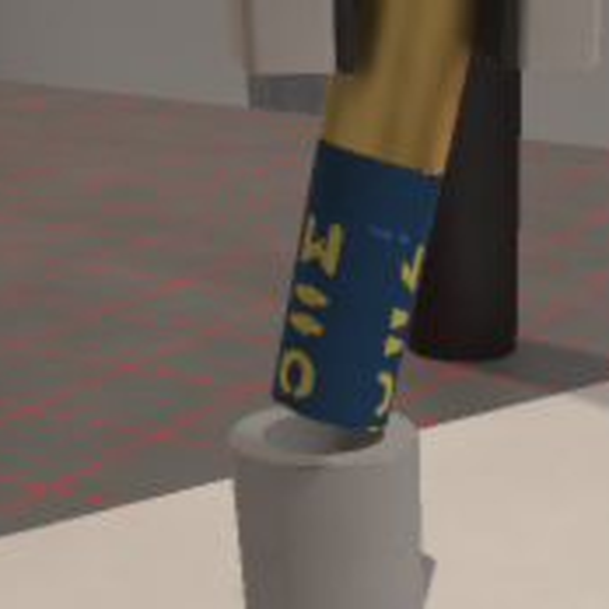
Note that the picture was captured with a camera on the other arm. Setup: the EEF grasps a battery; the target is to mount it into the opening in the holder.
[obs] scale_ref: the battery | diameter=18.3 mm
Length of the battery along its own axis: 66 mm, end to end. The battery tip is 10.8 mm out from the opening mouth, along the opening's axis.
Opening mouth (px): (324, 432)
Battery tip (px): (329, 410)
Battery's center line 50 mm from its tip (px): (400, 59)
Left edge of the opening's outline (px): (262, 434)
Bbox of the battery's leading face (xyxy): [270, 390, 386, 431]
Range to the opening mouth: 26.1 cm
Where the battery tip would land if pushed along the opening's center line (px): (333, 477)

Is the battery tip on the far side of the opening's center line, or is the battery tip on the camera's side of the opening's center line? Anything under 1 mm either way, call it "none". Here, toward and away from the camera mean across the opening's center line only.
Camera's side

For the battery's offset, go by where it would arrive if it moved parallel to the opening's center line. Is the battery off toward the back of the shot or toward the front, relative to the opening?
Toward the front

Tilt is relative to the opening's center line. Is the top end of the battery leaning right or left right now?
Right

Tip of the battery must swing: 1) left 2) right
2

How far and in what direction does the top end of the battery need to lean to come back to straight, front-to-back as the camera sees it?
4° toward the camera

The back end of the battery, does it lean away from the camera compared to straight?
Yes

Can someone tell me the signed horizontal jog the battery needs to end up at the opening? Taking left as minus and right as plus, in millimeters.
-1.1 mm

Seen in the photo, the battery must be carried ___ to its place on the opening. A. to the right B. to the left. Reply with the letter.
B
